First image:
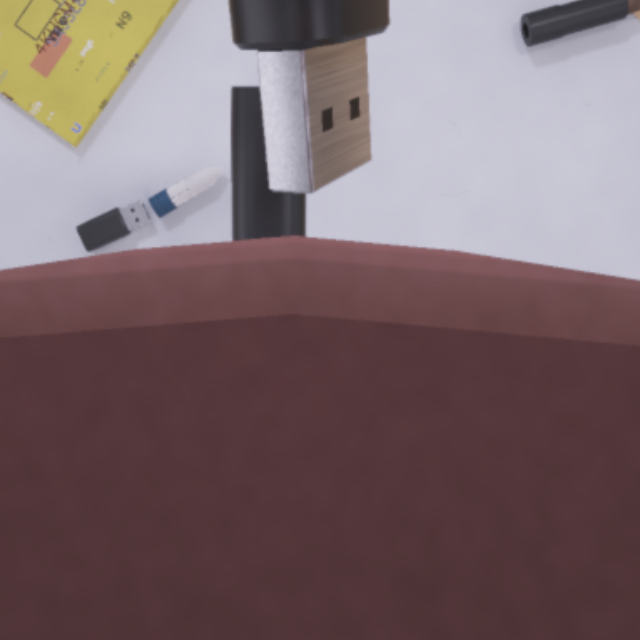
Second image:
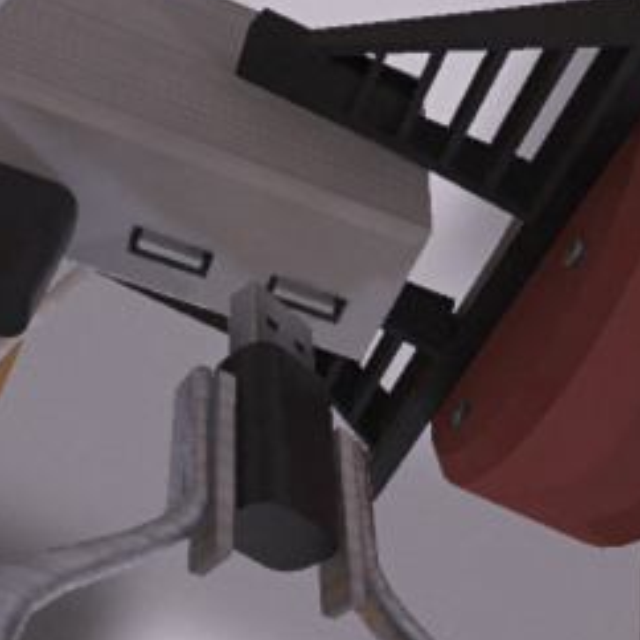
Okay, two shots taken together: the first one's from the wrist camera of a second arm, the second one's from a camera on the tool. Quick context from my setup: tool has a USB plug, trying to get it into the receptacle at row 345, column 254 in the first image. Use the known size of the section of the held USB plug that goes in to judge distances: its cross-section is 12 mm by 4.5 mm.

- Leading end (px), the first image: [323, 175]
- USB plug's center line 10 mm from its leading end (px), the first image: [315, 63]
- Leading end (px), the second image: [271, 312]
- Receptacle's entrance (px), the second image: [305, 299]
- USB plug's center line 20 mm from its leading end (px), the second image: [274, 431]
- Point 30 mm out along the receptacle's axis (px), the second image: [288, 438]
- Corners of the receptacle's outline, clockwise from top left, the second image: [272, 273], [349, 300], [336, 324], [262, 298]
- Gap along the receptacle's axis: 14.5 mm
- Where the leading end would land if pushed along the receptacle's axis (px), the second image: [281, 252]
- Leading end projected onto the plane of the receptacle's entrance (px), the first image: [321, 326]

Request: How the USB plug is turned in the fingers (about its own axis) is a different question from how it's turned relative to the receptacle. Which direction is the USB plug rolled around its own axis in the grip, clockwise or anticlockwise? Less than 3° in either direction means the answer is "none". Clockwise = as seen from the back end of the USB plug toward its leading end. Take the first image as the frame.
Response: Clockwise

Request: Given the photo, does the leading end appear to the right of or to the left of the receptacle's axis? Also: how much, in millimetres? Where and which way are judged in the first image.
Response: 6.2 mm right

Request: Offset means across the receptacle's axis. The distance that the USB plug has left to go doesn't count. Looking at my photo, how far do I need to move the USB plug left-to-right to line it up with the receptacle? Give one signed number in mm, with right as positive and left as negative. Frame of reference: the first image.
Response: -6.2 mm

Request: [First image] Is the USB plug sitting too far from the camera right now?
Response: Yes

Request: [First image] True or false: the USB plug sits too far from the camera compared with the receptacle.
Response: True

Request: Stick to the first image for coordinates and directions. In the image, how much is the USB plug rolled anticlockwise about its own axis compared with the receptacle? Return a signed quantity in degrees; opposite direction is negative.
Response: -31

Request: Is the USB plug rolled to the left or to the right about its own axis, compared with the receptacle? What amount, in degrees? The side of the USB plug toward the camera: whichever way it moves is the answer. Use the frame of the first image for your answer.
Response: 31° left

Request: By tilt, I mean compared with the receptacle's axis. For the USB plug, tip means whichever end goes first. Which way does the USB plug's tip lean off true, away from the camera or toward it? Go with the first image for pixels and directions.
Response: Away

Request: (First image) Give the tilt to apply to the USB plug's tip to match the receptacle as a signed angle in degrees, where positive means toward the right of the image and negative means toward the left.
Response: -5°

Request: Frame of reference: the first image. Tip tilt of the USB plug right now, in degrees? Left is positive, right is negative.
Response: -5°
